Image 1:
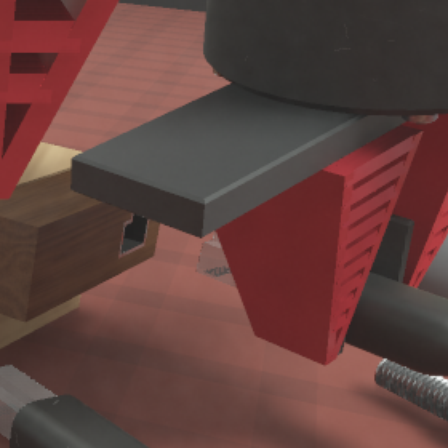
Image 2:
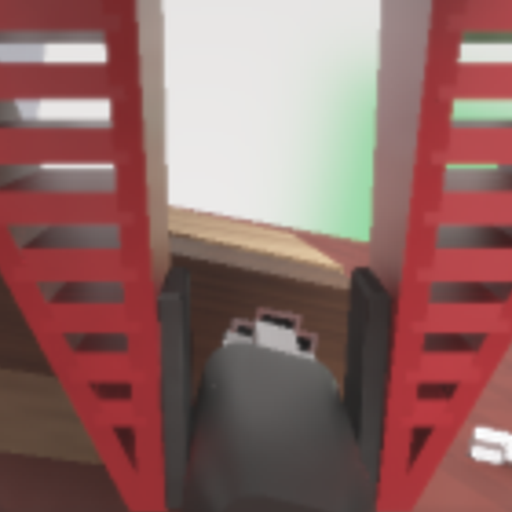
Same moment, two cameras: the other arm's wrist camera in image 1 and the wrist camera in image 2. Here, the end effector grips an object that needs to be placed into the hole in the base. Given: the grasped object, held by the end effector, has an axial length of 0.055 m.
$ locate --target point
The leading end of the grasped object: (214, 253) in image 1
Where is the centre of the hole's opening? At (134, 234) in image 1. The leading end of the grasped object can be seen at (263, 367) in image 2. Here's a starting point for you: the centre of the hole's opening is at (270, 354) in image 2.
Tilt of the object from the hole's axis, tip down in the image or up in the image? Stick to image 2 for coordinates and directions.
down
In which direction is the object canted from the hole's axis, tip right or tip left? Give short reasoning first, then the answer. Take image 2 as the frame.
Tip at (263, 367)
30 mm back along its center line: (270, 443)
If it were straight, that would be at (332, 450)
The difference has a component of 60.4 px left
At about 9.47 px/mm, that's 60.4 / 9.47 = 6.4 mm
Its tail end leans asin(6.4 / 30) = 12° that way, so its tip points right
=> right
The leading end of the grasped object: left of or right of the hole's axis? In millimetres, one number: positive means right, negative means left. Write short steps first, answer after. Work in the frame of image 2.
Tip at (263, 367), hole at (270, 354)
Gap along the axis ≈ 21.6 mm
Pushed straight in, it lands at (229, 326)
Its miss has a component of 41.1 px left
Scale that way ≈ 6.51 px/mm
Offset = 41.1 / 6.51 = 6.3 mm
=> -6.3
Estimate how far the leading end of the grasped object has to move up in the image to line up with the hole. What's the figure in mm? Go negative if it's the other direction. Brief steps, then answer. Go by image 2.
Tip at (263, 367), hole at (270, 354)
Gap along the axis ≈ 21.6 mm
Pushed straight in, it lands at (229, 326)
Its miss has a component of 31.2 px up in the image
Scale that way ≈ 6.75 px/mm
Offset = 31.2 / 6.75 = 4.6 mm
=> -4.6
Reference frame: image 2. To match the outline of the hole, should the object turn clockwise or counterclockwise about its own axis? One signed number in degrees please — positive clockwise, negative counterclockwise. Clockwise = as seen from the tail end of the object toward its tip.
-2
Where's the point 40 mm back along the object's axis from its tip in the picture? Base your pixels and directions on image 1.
(396, 321)
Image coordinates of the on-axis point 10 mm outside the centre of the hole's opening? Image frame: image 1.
(175, 245)
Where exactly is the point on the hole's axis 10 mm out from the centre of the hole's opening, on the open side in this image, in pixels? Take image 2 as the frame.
(286, 373)
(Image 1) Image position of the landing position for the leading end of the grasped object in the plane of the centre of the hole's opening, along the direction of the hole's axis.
(122, 227)
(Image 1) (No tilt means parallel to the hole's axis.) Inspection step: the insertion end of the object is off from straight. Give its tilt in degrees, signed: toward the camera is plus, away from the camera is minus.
-11°
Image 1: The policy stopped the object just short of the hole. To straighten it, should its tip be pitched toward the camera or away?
Its tip should be pitched toward the camera.
